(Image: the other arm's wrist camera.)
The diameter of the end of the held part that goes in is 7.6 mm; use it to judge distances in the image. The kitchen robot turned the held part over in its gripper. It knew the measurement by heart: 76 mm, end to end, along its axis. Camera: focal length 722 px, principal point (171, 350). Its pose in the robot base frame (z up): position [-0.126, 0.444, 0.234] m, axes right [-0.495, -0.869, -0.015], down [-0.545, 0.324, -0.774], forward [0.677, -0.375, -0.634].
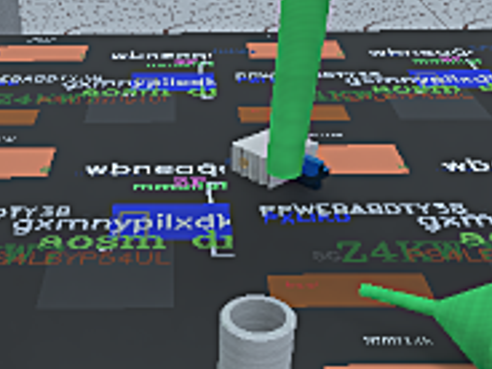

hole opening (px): (257, 315)
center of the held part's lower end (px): (283, 171)
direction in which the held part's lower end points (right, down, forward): [-0.03, 0.79, 0.62]
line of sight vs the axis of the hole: 53.6 degrees
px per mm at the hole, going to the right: 5.2
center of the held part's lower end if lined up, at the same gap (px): (268, 180)
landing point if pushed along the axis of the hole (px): (271, 305)
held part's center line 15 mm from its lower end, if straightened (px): (291, 83)
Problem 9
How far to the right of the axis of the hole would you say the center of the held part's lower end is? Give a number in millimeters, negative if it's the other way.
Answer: 2.4
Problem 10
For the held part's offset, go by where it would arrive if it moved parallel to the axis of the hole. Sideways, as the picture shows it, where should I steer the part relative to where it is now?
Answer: Further left
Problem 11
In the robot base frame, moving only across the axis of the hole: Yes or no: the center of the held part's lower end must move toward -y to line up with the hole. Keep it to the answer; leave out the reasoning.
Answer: no
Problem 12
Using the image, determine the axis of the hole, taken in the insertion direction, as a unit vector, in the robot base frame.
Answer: [0.00, 0.00, -1.00]
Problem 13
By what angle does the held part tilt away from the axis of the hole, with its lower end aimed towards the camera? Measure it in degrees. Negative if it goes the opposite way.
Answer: 1.7
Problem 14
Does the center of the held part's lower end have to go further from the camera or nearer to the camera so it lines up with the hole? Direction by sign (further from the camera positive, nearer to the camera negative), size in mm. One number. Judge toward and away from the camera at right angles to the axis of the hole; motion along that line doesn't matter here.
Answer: -3.8
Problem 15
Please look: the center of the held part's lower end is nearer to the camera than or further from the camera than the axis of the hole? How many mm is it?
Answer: further, 3.8 mm
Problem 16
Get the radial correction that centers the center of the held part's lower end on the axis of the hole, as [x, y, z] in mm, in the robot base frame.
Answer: [-1.5, 4.3, 0.0]
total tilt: 2.8 degrees
